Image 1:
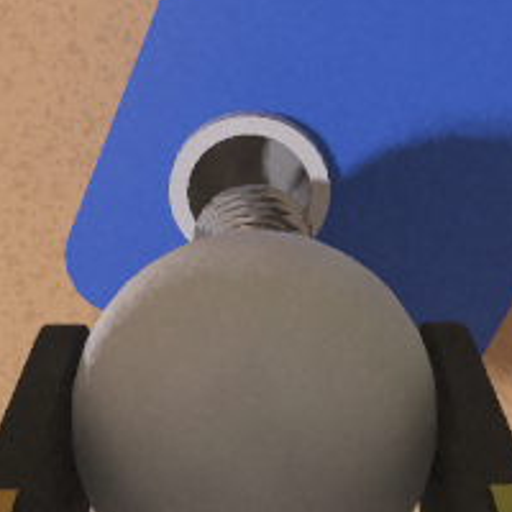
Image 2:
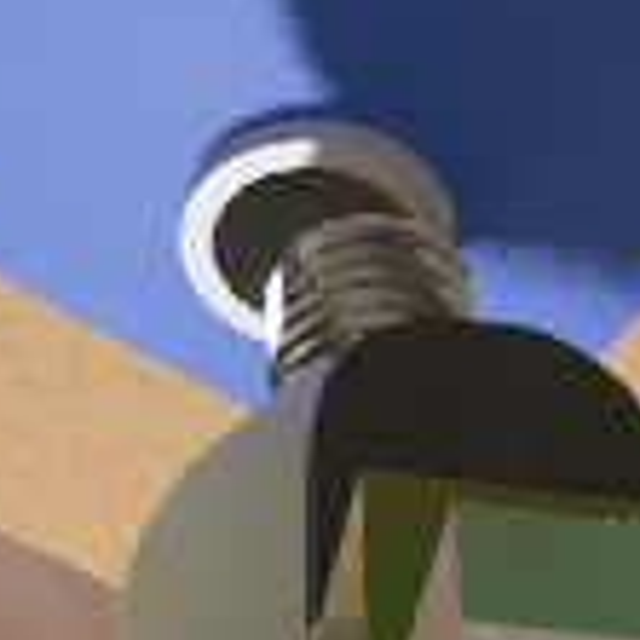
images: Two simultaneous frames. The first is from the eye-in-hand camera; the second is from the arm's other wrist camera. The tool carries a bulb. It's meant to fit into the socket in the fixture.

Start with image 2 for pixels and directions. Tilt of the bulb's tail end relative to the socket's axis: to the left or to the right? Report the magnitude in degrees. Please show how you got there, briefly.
Leading end at (370, 287)
10 mm back along its center line: (373, 388)
If it were straight, that would be at (357, 389)
The difference has a component of 15.1 px to the right
At about 15.44 px/mm, that's 15.1 / 15.44 = 1.0 mm
Its tail end leans asin(1.0 / 10) = 6° that way, so its leading end points to the left
Answer: Right, 6 degrees
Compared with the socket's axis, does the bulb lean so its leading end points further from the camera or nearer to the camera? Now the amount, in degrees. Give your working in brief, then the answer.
If it were straight, the bulb would be seen about 41° from end-on
It's seen about 41° from end-on
Its tail end leans 41 - 41 = 0°
Answer: 0 degrees
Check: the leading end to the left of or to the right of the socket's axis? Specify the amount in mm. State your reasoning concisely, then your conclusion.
Leading end at (370, 287), socket at (315, 252)
Gap along the axis ≈ 3.0 mm
Pushed straight in, it lands at (373, 258)
Its miss has a component of 58.2 px to the right
Scale that way ≈ 14.58 px/mm
Offset = 58.2 / 14.58 = 4.0 mm
Answer: Right, 4.0 mm
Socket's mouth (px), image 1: (249, 194)
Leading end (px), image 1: (253, 235)
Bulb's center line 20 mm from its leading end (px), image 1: (254, 332)
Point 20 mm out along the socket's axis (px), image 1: (244, 264)
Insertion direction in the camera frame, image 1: [-0.01, -0.35, 0.94]
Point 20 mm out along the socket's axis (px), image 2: (285, 459)
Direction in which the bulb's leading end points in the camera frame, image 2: [0.01, -0.74, 0.67]
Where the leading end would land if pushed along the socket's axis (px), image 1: (253, 225)
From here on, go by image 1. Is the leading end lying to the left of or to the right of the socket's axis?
Right
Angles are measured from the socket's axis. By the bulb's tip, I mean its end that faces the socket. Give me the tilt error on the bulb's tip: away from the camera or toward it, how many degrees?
Toward the camera, 5°
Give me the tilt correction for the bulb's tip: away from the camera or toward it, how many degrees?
Away from the camera, 5°
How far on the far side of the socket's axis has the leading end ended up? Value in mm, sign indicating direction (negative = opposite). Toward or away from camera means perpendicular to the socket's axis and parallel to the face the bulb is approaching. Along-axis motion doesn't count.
3.9
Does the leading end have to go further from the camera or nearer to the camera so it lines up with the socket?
Nearer
